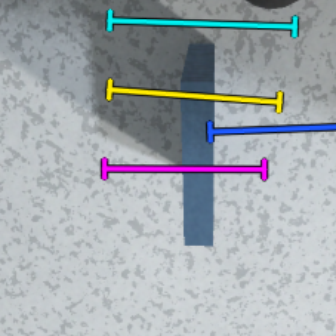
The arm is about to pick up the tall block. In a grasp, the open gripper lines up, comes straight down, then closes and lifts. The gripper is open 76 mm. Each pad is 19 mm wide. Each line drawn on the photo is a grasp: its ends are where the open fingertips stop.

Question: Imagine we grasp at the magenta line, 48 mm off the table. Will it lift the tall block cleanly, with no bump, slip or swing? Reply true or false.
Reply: true
